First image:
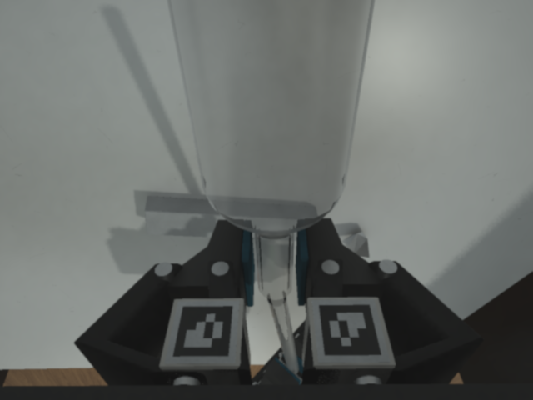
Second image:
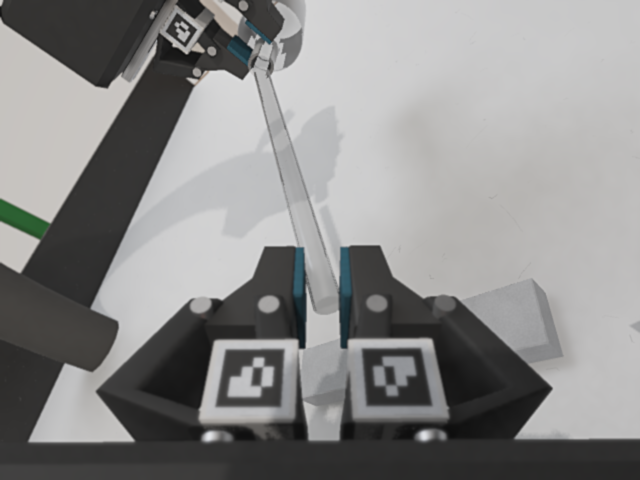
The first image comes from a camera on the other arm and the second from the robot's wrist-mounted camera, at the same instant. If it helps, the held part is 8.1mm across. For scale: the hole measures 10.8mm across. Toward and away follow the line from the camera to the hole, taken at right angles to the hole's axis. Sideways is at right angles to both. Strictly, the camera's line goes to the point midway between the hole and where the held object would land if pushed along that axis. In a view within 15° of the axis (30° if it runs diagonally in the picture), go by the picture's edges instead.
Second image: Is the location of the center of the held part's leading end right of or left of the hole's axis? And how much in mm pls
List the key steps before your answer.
Tip at (261, 74), hole at (261, 66)
Gap along the axis ≈ 11.1 mm
Pushed straight in, it lands at (264, 67)
Its miss has a component of 3.3 px right
Scale that way ≈ 1.98 px/mm
Offset = 3.3 / 1.98 = 1.7 mm
Final answer: 1.7 mm right

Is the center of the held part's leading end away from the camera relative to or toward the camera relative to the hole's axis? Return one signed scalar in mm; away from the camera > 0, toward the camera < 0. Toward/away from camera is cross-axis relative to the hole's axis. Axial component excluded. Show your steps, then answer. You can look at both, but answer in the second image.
The second image: tip at (261, 74), hole at (261, 66)
The first image: tip at (276, 297), hole at (275, 284)
Let g be the gap along the axis, d the offset away from the second image's camera, and s the offset to the right in the second image
s ≈ 1.7 mm
In the second image it looks 3.6 mm out along the axis: 0.32 g + 0.95 d - 0.01 s = 3.6
In the first image it looks 5.0 mm out along the axis: 0.57 g - 0.27 d - 0.78 s = 5.0
Solving: g = 11.1 mm, d = 0.1 mm
Final answer: 0.1

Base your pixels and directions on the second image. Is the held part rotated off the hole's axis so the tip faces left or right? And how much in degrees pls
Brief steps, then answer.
Tip at (261, 74)
50 mm back along its center line: (275, 123)
If it were straight, that would be at (249, 115)
The difference has a component of 27.8 px right
At about 2.46 px/mm, that's 27.8 / 2.46 = 11.3 mm
Its rear end leans asin(11.3 / 50) = 13° that way, so its tip points left
Final answer: 13° left
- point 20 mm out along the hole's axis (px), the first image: (275, 312)
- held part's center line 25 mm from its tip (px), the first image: (281, 316)
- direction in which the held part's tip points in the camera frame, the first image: [-0.11, -0.58, -0.81]
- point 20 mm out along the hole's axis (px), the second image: (256, 79)
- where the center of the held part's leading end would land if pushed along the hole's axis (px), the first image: (276, 281)
